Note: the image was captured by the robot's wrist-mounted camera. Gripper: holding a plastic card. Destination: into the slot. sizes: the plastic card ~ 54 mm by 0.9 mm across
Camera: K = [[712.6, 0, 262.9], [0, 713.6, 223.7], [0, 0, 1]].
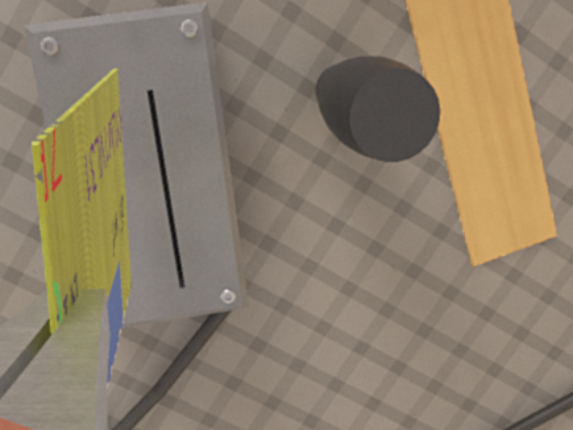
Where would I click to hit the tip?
[123, 181]

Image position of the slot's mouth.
[166, 193]

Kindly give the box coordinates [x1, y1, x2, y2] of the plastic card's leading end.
[114, 74, 131, 279]

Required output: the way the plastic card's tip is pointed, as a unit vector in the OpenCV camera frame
[-0.09, -0.31, 0.95]

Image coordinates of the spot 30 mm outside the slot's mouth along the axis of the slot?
[167, 226]

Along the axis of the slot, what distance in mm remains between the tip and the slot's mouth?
Hard to tell from nearly end-on: about 4 to 24 mm. A side view would settle it.

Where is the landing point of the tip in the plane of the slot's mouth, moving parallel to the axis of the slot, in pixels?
[126, 170]

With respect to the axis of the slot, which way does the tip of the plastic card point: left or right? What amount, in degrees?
Right, 3°

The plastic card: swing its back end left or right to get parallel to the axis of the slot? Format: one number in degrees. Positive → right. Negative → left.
+3

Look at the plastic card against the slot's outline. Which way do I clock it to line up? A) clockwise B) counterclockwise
B

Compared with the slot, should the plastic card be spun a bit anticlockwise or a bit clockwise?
anticlockwise

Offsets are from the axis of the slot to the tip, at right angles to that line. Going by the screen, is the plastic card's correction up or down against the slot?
The correction is down on the screen.

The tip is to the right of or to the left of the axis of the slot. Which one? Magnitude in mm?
Left, 10 mm

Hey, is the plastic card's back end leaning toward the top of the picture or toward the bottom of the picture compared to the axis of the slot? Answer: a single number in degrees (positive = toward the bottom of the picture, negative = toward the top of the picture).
+1

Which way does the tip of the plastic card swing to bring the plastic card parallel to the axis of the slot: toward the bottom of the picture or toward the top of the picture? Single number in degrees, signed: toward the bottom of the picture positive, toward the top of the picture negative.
+1

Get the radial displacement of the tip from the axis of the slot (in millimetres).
12 mm
